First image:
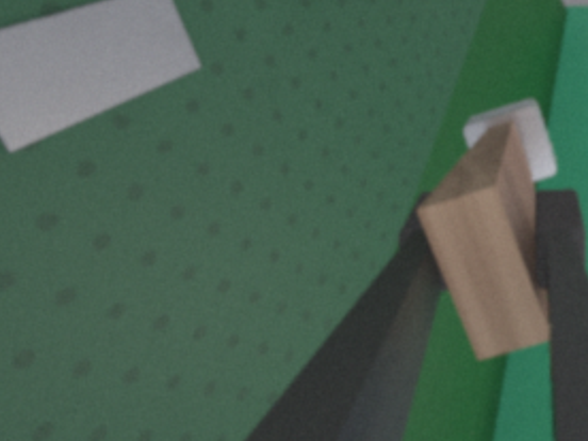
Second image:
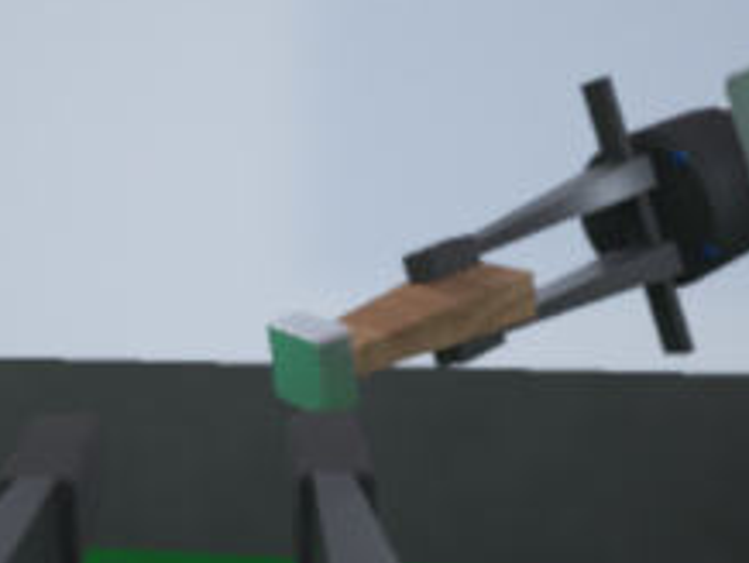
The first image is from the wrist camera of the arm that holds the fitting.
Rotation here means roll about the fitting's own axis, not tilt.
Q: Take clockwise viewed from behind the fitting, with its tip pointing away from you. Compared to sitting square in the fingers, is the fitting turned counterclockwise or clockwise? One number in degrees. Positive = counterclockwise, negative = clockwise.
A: +17
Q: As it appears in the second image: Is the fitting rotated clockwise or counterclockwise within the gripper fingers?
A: clockwise
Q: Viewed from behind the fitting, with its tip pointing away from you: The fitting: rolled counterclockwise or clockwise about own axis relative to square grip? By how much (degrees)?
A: counterclockwise, 17°
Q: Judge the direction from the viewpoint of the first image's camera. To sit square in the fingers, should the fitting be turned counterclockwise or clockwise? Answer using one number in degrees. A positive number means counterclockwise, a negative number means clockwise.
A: -17
